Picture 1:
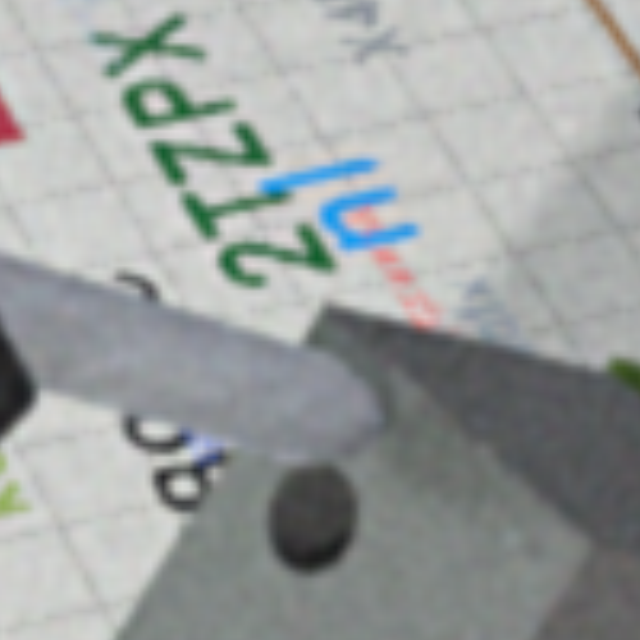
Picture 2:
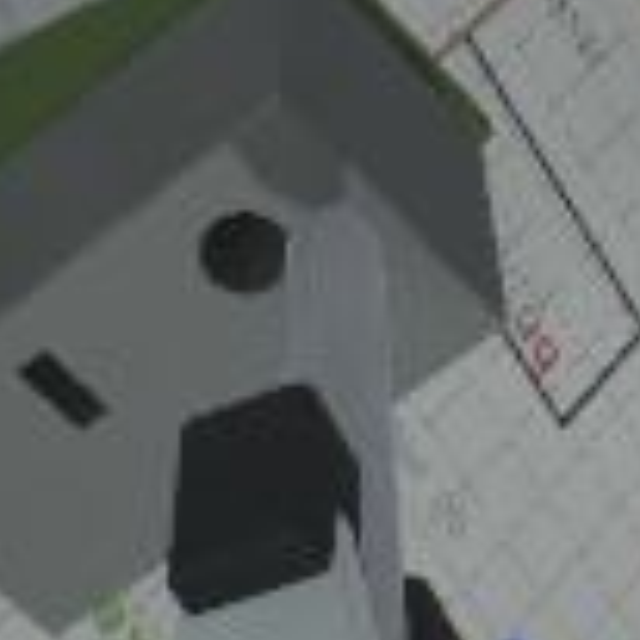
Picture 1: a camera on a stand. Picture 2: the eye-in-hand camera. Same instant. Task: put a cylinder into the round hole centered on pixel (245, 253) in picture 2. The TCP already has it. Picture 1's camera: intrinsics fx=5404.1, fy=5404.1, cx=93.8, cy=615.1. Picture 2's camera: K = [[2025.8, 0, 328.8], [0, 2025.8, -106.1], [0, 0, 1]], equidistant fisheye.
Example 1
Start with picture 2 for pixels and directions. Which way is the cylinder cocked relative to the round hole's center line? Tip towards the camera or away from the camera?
away
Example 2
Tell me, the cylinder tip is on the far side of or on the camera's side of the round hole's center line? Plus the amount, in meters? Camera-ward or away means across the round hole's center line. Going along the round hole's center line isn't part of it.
camera's side, 0.0065 m
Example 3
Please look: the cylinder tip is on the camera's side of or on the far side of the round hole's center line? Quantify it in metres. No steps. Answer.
camera's side, 0.0065 m
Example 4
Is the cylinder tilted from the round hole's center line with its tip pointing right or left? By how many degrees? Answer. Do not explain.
0°
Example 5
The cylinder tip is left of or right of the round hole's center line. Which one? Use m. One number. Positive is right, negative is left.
0.0097
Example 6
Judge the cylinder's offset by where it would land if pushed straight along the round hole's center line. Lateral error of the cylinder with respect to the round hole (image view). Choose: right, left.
Right
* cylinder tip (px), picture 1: (352, 421)
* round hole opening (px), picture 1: (312, 517)
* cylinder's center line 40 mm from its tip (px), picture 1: (75, 337)
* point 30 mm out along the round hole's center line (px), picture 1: (109, 477)
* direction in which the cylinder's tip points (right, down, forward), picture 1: [0.64, 0.15, 0.75]
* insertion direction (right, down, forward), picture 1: [0.64, 0.11, 0.76]
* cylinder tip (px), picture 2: (333, 230)
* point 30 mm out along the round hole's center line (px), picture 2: (235, 401)
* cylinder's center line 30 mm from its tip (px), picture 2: (335, 369)
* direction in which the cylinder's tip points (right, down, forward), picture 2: [-0.01, -0.29, 0.96]
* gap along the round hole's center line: 0.0055 m
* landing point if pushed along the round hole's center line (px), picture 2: (332, 206)
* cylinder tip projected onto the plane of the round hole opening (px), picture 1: (387, 429)
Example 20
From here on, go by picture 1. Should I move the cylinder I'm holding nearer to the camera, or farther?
I should move it farther.
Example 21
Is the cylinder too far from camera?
No
